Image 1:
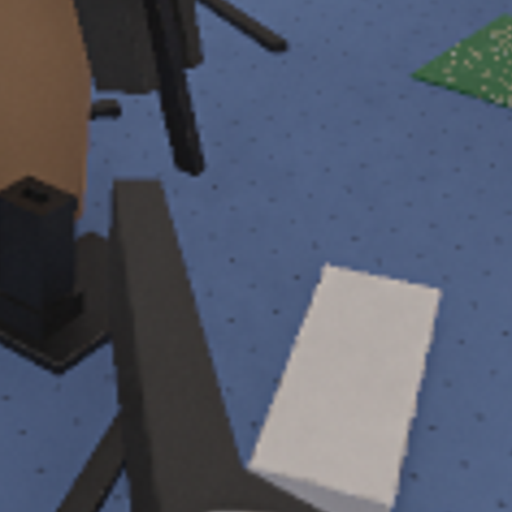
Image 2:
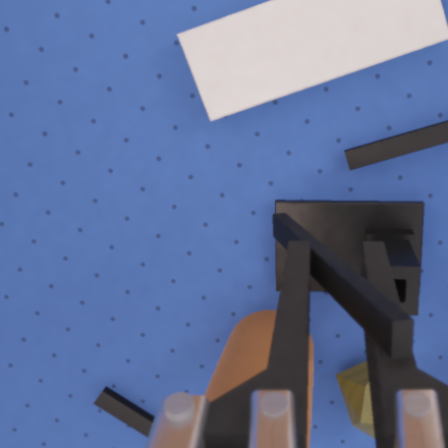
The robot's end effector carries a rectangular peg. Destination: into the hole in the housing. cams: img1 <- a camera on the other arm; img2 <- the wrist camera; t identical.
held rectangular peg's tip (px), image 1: (190, 167)
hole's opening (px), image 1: (35, 195)
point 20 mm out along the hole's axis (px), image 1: (36, 125)
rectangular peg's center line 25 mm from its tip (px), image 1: (175, 99)
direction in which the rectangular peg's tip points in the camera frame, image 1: [0.24, 0.72, 0.65]
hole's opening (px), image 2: (398, 291)
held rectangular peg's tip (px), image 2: (279, 224)
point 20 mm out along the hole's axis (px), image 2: (406, 318)
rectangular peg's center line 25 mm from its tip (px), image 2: (305, 249)
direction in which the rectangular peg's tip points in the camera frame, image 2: [-0.35, -0.23, 0.91]
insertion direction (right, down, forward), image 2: [0.01, -0.24, 0.97]
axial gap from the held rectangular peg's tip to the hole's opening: 0.9 mm
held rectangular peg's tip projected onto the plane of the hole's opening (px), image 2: (279, 224)
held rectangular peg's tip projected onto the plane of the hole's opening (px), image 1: (190, 171)

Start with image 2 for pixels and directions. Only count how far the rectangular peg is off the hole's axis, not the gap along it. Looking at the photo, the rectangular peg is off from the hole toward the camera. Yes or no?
Yes

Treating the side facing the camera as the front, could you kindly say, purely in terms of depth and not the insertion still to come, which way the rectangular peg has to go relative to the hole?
Toward the back

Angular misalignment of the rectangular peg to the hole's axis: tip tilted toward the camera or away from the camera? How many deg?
1 degree toward

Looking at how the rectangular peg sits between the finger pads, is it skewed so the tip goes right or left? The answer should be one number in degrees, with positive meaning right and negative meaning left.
-20

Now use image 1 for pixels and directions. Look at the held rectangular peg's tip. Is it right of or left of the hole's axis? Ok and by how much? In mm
39.3 mm right
